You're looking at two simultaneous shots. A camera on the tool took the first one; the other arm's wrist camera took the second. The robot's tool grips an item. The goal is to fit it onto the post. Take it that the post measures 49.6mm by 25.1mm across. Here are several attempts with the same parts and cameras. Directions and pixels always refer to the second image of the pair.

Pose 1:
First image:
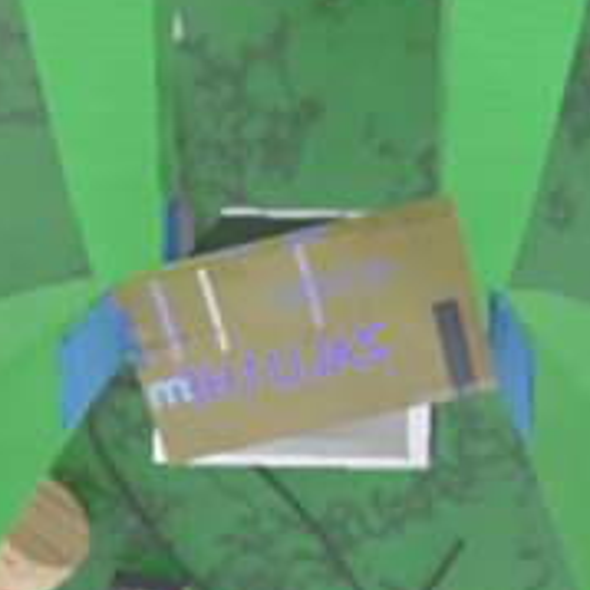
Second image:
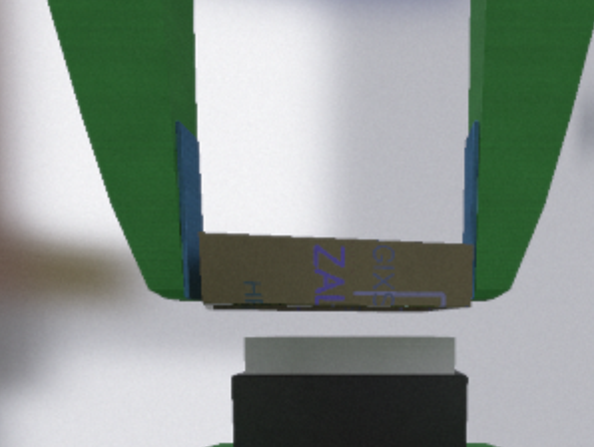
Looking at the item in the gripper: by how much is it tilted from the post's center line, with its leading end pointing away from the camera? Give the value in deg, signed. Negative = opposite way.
0

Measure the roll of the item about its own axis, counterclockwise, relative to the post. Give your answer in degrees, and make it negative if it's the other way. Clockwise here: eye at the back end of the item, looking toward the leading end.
16

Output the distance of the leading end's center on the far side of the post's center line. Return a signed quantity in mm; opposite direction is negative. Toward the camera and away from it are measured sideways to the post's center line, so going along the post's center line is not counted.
-17.0

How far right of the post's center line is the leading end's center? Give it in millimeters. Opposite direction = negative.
-4.8

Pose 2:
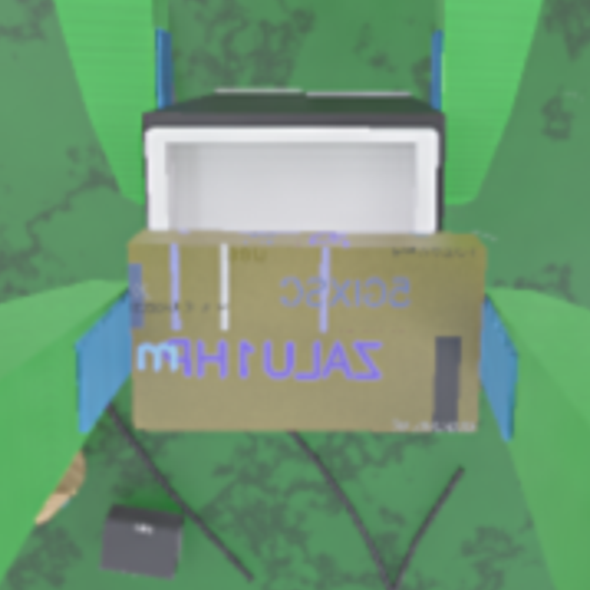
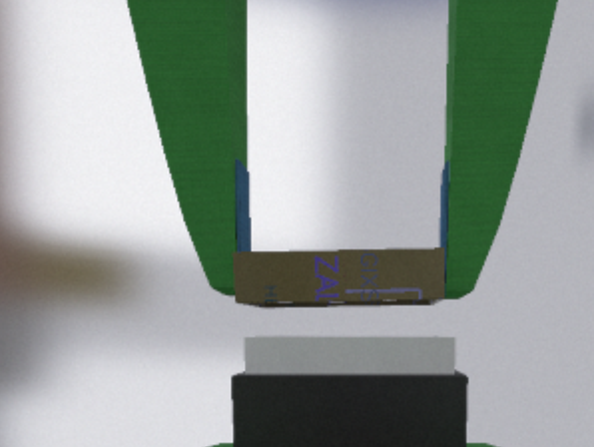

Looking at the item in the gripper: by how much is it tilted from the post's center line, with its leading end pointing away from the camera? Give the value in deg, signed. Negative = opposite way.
0

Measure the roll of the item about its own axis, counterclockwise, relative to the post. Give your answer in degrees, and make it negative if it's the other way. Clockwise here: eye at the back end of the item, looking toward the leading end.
-1

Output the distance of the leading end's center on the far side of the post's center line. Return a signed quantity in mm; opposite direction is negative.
17.8

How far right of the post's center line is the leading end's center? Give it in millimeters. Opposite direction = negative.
-2.1

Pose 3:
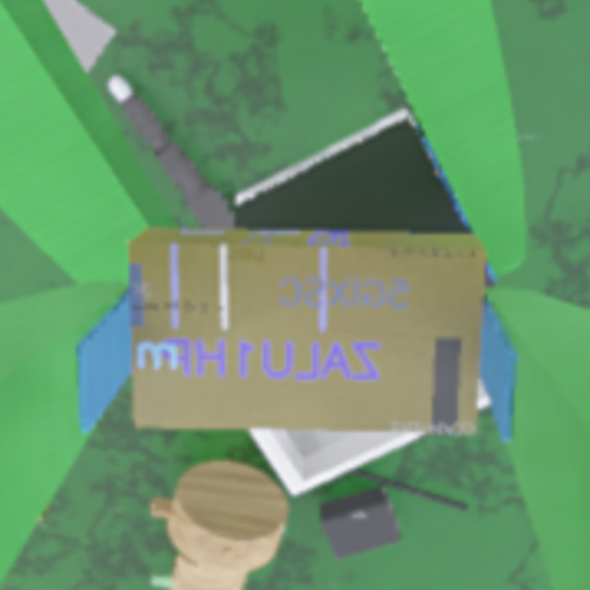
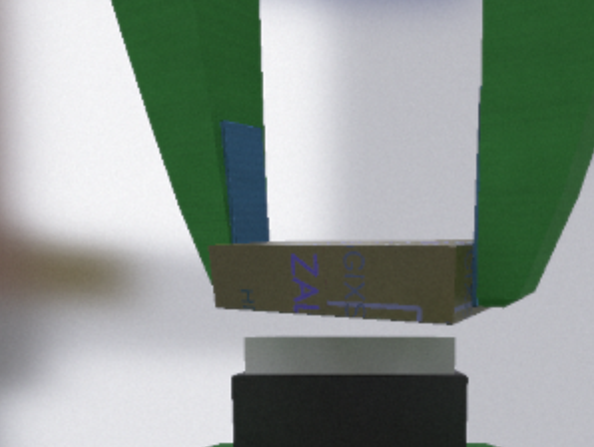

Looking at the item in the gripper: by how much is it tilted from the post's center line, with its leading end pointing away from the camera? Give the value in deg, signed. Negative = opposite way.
11

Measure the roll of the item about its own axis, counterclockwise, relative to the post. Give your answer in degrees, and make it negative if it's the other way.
-28

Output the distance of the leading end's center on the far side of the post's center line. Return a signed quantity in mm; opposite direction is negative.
-22.4

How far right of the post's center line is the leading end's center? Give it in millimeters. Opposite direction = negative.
1.8

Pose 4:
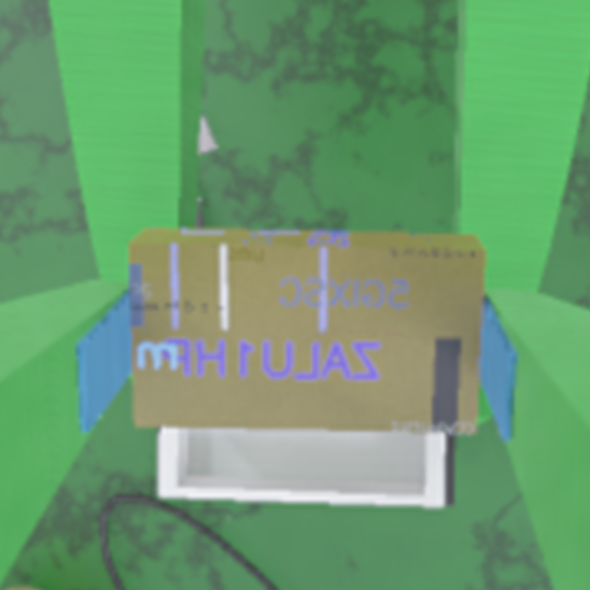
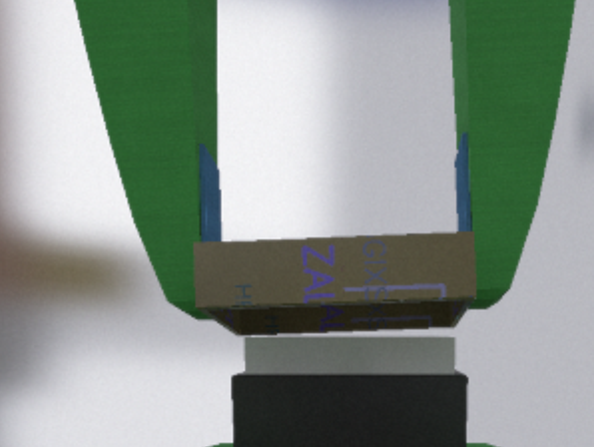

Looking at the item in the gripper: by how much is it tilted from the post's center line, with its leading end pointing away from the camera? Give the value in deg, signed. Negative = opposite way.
-11

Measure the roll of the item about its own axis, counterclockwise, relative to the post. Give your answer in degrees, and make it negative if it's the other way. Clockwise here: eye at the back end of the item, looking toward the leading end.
0

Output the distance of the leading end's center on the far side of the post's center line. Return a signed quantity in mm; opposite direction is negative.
-19.8

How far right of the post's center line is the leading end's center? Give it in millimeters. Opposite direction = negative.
-2.5

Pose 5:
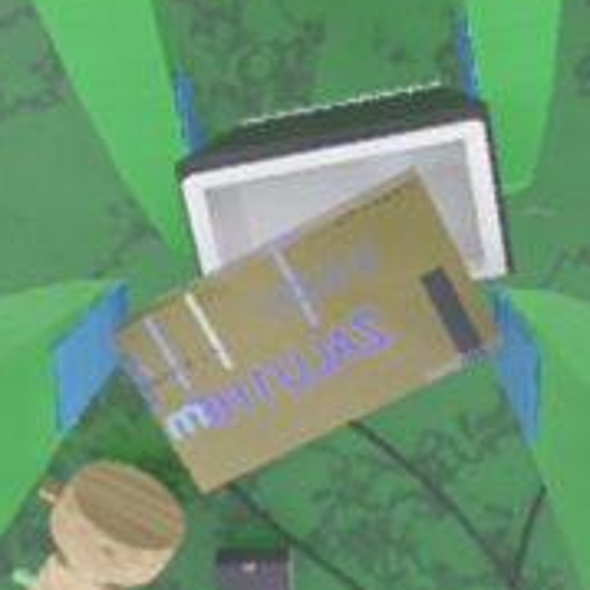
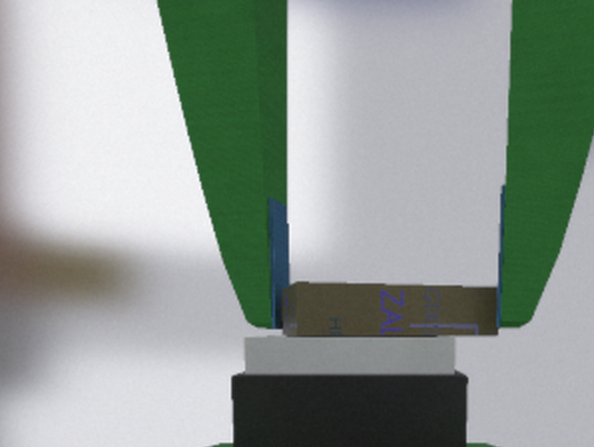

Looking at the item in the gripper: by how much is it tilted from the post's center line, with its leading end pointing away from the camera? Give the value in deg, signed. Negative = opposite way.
0

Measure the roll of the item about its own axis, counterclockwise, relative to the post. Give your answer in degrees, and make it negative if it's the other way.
17

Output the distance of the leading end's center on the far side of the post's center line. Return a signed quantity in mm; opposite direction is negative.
13.6

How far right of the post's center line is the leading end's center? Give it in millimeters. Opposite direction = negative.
9.0

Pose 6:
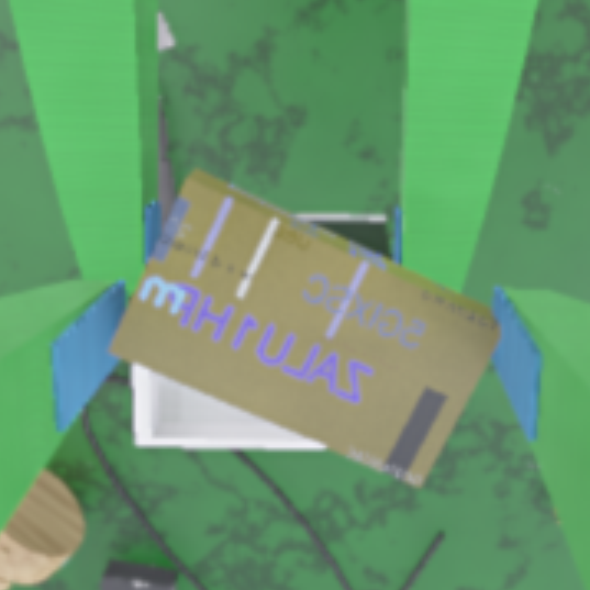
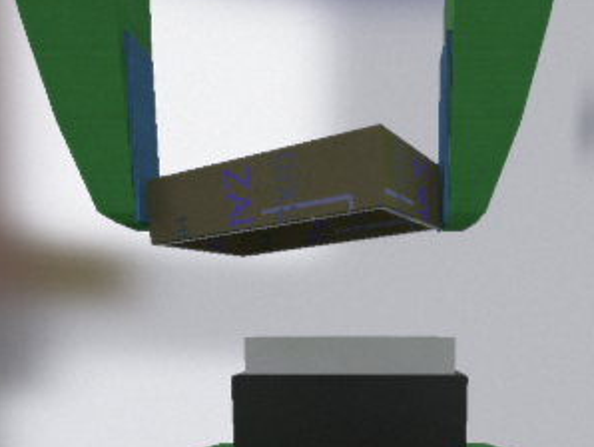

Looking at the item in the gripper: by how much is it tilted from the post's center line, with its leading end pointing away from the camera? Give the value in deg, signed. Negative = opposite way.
0

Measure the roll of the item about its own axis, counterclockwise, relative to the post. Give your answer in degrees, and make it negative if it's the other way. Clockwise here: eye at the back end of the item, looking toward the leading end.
-25

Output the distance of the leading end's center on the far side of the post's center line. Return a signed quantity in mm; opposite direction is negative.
-19.7

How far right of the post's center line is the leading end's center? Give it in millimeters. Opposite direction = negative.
-12.1
